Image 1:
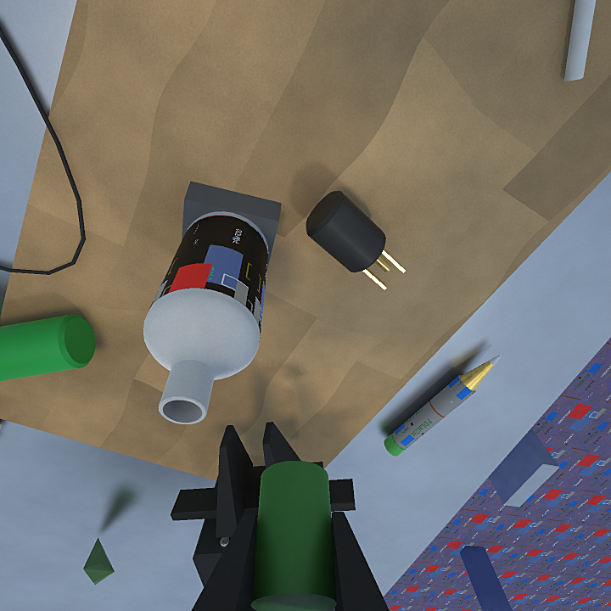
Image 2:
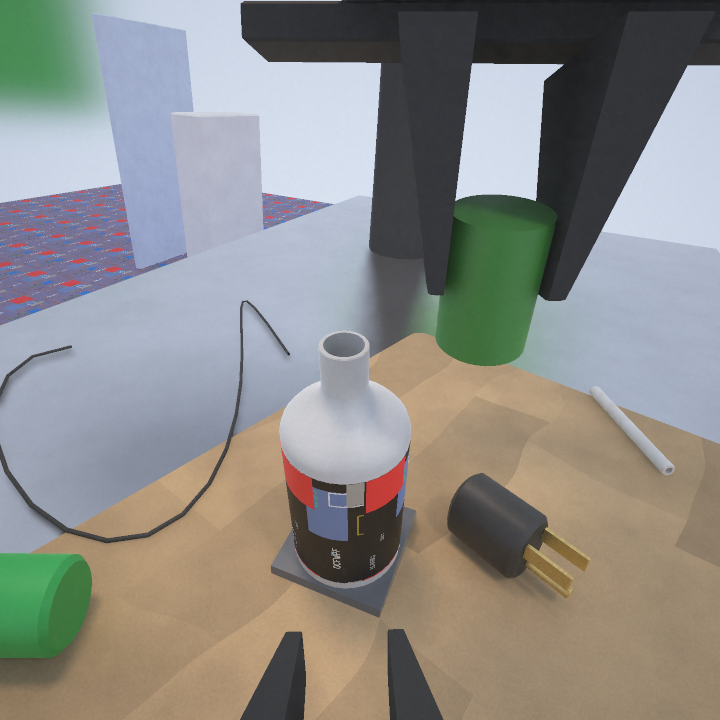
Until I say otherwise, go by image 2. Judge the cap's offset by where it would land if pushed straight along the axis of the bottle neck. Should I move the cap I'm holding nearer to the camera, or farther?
I should move it farther.

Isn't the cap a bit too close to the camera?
Yes

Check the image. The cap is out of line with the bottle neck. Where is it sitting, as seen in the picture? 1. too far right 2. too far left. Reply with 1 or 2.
1

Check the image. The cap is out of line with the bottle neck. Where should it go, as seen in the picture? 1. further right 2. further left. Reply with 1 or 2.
2

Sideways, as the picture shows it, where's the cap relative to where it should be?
Too far right
